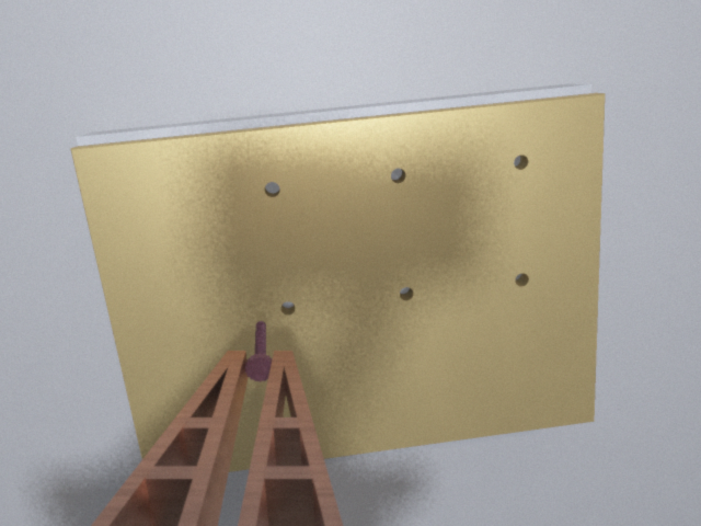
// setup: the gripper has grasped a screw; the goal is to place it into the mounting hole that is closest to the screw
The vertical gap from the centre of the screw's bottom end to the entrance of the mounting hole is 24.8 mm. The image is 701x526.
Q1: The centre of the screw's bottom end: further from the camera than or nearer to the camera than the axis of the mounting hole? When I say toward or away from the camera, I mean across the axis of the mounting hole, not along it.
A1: nearer
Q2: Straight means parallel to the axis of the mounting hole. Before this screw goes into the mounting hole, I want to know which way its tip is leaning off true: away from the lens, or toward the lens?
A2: Toward the lens
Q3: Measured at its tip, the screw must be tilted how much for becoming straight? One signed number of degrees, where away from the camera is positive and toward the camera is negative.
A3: +7.3°
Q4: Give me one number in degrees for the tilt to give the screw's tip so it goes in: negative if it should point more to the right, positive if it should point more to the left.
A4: -1.7°
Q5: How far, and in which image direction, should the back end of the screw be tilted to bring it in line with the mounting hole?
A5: 1.7° to the left
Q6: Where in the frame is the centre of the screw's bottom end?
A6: (261, 325)
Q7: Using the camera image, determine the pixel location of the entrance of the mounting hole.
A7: (288, 308)
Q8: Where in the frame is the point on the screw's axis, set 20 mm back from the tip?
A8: (260, 364)
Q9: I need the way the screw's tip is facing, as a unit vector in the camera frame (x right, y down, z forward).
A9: [-0.12, -0.42, 0.90]
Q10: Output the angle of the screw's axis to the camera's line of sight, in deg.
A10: 29.4 deg
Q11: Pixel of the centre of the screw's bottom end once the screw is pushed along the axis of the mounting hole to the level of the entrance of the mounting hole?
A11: (263, 295)
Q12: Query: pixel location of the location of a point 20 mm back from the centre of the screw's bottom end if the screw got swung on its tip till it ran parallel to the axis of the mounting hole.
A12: (258, 355)
